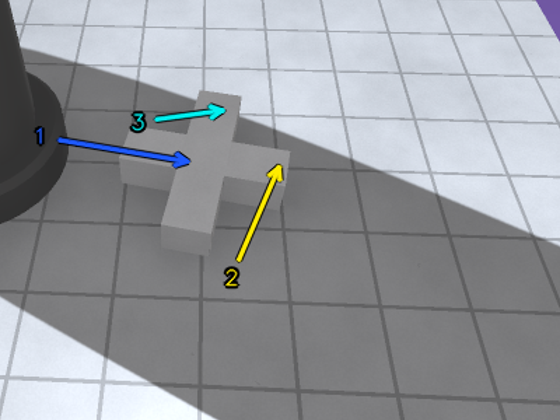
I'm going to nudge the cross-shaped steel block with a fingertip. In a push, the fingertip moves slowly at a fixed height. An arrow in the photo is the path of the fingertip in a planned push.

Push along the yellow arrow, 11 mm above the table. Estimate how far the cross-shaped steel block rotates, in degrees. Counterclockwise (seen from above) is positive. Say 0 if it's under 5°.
29
